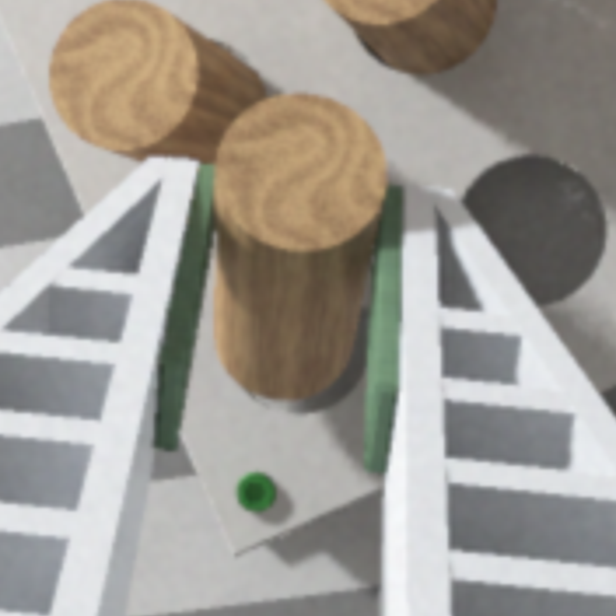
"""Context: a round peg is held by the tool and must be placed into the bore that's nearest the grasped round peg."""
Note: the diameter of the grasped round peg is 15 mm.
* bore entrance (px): [298, 339]
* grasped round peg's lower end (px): [283, 334]
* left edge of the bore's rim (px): [224, 339]
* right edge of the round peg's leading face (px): [353, 339]
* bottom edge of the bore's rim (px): [298, 414]
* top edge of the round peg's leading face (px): [283, 269]
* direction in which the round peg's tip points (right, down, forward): [-0.05, 0.37, 0.93]
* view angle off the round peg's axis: 19°

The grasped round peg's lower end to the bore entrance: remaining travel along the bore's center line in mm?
Hard to tell when looking along the axis: probably 0 to 20 mm. A look from the side would help.
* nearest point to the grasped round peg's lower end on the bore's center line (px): [289, 338]
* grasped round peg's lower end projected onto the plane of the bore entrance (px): [292, 334]

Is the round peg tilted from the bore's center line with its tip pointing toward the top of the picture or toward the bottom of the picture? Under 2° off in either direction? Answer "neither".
down

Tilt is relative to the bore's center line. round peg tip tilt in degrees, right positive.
-13

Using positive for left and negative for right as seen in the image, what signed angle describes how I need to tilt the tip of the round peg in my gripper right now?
-13°

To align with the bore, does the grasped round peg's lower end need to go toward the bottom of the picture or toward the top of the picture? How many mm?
down, 0.5 mm
